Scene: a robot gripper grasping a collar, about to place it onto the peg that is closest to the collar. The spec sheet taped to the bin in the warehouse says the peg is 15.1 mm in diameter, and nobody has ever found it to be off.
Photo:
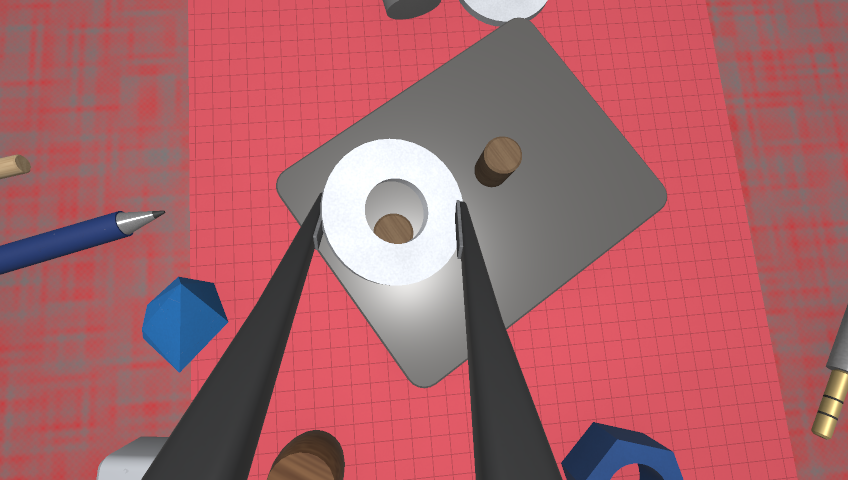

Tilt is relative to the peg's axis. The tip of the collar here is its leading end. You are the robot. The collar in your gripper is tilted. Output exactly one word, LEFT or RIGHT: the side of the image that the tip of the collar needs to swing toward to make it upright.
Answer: RIGHT
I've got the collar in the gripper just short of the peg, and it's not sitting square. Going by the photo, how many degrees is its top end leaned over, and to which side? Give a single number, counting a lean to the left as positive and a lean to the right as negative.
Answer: -18°
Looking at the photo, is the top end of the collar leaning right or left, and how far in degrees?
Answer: Right, 18°
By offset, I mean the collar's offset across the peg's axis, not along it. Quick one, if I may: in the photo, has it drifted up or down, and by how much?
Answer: Up, 5.1 mm
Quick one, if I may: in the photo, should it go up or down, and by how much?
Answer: Down, 5.1 mm
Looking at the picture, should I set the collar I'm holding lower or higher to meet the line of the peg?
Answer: lower
